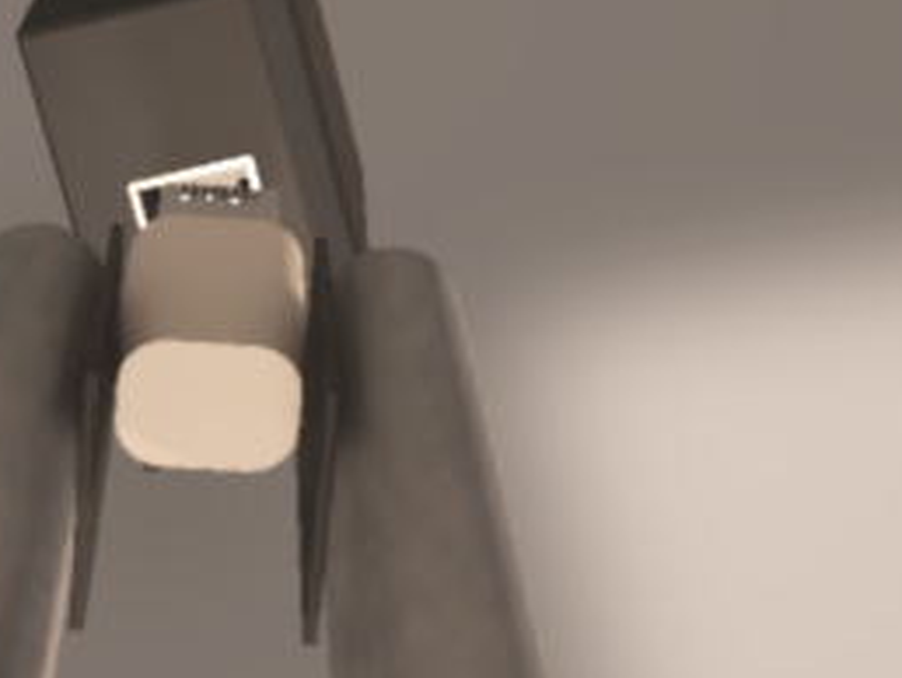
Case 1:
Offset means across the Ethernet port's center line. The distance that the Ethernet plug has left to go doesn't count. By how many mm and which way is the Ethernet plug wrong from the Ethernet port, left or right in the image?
2.0 mm right

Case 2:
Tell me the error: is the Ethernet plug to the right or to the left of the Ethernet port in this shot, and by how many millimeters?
To the right, 2.0 millimeters

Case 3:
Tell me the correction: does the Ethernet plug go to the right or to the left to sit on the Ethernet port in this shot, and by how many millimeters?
To the left, 2.0 millimeters

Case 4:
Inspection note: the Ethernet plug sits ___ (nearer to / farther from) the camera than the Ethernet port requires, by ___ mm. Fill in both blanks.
Nearer to, 0.8 mm

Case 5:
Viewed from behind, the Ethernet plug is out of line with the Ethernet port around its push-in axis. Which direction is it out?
Clockwise

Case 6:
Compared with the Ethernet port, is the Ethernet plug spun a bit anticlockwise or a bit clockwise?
clockwise
